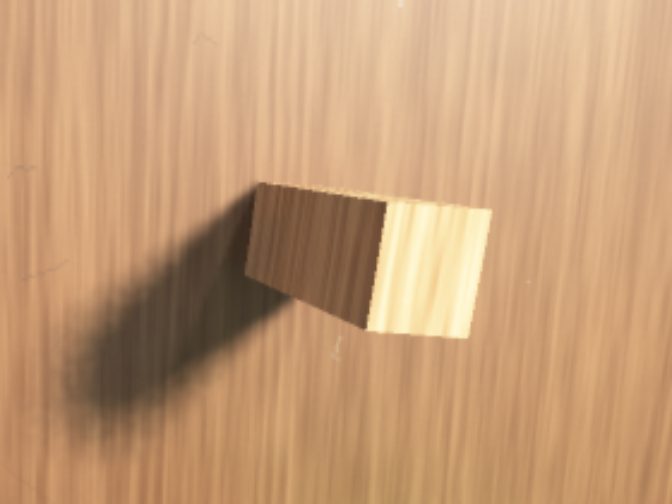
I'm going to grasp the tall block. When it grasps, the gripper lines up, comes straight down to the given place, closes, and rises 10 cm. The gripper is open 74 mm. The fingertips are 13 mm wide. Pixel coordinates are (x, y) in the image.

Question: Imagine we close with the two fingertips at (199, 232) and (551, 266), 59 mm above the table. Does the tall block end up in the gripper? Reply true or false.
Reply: true
